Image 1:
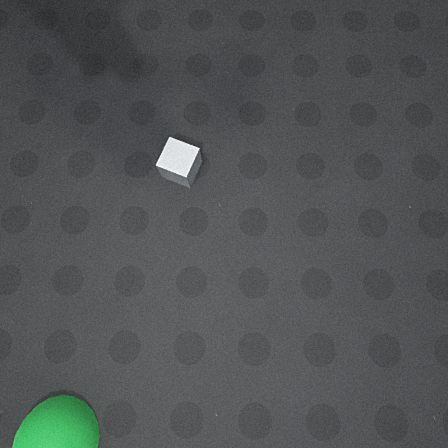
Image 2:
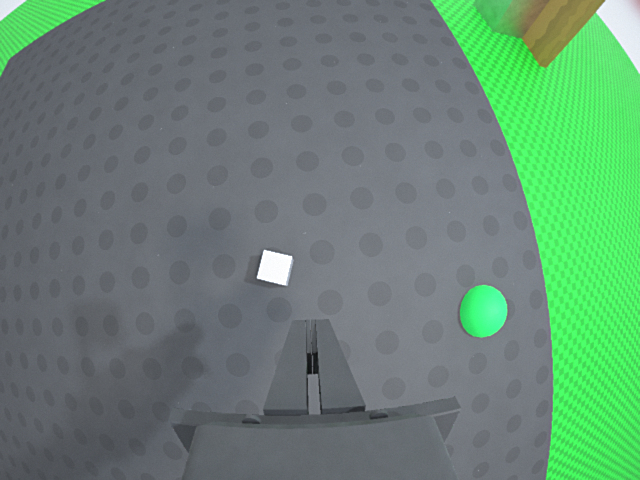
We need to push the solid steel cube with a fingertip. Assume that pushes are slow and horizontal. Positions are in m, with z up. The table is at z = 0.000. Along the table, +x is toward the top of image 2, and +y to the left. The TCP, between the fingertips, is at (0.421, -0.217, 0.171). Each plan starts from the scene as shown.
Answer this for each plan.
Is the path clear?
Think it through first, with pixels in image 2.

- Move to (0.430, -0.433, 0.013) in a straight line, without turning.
Path of the gripper's tip: (310, 330) to (500, 295)
Height above the table: 0.171 m to 0.013 m
After 0.237 m, a finger hits the dome at (493, 302).
Answer: No

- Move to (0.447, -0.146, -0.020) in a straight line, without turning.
Path of the gripper's tip: (310, 330) to (246, 286)
Height above the table: 0.171 m to -0.020 m
After 0.181 m, a finger hits the table at (250, 293).
Answer: No
